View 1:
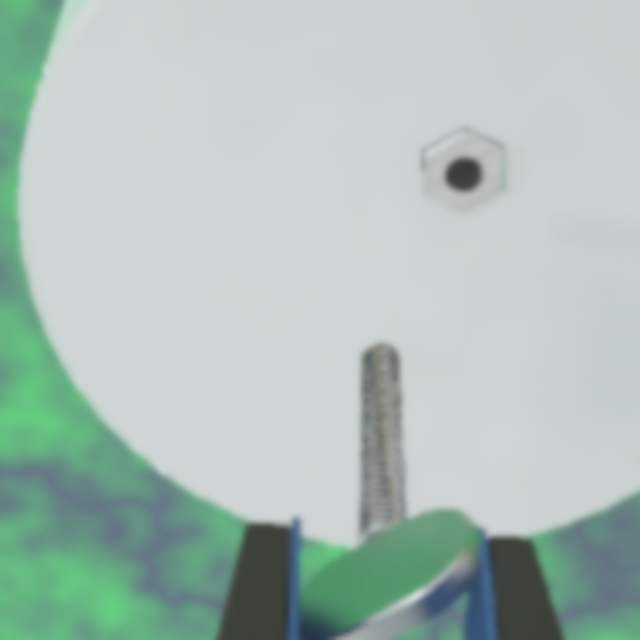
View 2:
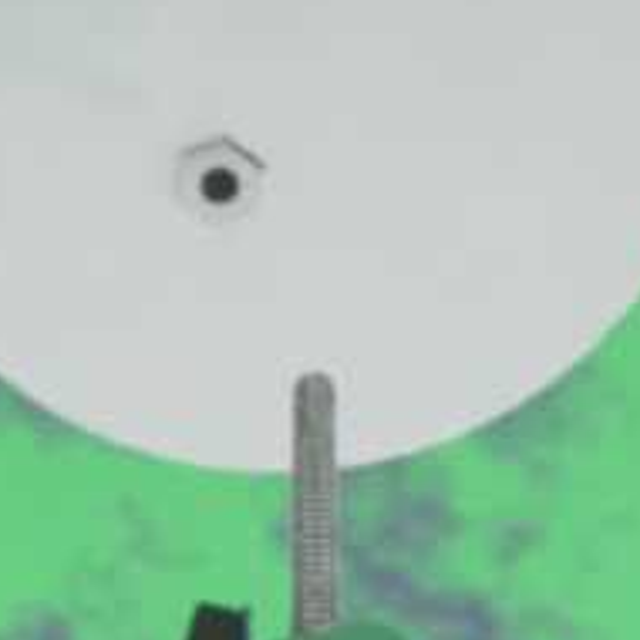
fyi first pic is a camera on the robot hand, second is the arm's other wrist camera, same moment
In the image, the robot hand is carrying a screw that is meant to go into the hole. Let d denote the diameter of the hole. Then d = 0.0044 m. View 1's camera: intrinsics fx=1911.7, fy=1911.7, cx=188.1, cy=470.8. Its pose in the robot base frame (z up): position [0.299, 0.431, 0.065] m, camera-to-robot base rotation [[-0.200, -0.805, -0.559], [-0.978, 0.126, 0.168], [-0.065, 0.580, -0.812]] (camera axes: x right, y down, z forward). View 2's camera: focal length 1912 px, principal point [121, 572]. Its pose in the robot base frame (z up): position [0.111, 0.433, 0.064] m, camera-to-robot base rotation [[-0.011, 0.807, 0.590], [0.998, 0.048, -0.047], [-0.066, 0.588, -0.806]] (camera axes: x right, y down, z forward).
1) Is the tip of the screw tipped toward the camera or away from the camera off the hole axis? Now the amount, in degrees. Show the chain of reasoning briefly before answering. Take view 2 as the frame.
Tip at [314, 386]
30 mm back along its center line: [314, 607]
If it were straight, that would be at [320, 576]
The difference has a component of 32.6 px away from the camera
At about 9.91 px/mm, that's 32.6 / 9.91 = 3.3 mm
Its back end leans asin(3.3 / 30) = 6° that way, so its tip points toward the camera
Final answer: Toward, 6°
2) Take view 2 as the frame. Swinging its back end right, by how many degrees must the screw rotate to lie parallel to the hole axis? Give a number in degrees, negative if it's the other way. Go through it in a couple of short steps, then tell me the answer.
Tip at [314, 386]
30 mm back along its center line: [314, 607]
If it were straight, that would be at [320, 576]
The difference has a component of 4.8 px left
At about 12.41 px/mm, that's 4.8 / 12.41 = 0.4 mm
Its back end leans asin(0.4 / 30) = 1° that way, so its tip points right
Final answer: 1
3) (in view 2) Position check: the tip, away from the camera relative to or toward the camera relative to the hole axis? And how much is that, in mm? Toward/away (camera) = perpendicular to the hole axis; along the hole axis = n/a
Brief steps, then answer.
View 2: tip at [314, 386], hole at [219, 186]
View 1: tip at [380, 359], hole at [464, 174]
Let g be the gap along the axis, d the offset away from view 2's camera, and s the offset to the right in view 2
s ≈ 9.8 mm
In view 2 it looks 17.8 mm out along the axis: 0.42 g + 0.91 d - 0.05 s = 17.8
In view 1 it looks 16.2 mm out along the axis: 0.45 g - 0.89 d + 0.05 s = 16.2
Solving: g = 39.0 mm, d = 2.1 mm
Final answer: Away, 2.1 mm
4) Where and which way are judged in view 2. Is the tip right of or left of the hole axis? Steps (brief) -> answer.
Tip at [314, 386], hole at [219, 186]
Gap along the axis ≈ 39.1 mm
Pushed straight in, it lands at [308, 204]
Its miss has a component of 89.4 px right
Scale that way ≈ 9.17 px/mm
Offset = 89.4 / 9.17 = 9.7 mm
Final answer: Right
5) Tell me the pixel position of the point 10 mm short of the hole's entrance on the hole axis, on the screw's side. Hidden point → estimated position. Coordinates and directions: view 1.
[469, 216]
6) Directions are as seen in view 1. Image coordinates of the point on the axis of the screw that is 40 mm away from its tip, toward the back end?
[384, 584]
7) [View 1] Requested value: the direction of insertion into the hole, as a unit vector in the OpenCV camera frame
[0.06, -0.58, 0.81]
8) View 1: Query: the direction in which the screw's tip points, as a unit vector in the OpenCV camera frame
[0.08, -0.49, 0.87]
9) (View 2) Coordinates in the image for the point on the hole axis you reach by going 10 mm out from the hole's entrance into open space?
[217, 226]
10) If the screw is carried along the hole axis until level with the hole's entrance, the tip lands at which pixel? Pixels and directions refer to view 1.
[374, 173]
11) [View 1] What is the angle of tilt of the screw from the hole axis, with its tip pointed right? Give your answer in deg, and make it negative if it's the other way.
0
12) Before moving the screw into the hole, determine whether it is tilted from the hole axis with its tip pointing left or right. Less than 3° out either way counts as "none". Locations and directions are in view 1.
none
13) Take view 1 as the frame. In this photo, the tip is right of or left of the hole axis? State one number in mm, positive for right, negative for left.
-9.9
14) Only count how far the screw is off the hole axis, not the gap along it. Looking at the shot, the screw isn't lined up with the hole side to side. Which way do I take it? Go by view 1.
Right
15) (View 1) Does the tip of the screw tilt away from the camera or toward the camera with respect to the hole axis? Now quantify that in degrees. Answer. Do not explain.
Away, 6°
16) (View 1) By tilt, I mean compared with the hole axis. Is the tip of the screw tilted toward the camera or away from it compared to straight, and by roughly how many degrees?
Away from the camera, 6°
